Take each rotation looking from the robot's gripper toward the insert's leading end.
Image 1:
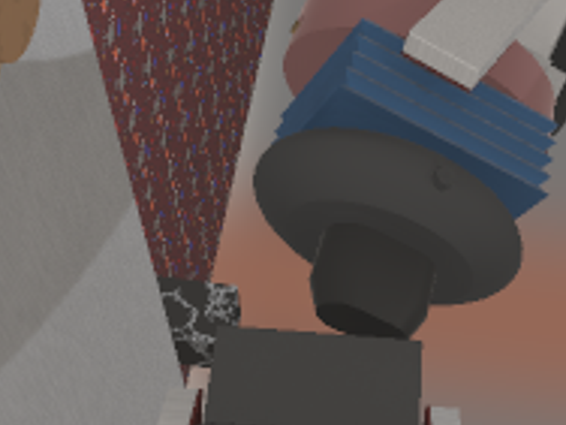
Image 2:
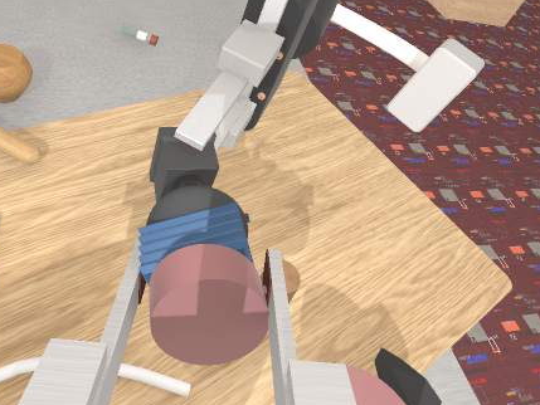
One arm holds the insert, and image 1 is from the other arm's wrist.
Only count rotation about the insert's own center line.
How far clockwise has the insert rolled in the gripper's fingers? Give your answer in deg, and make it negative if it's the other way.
-15.3
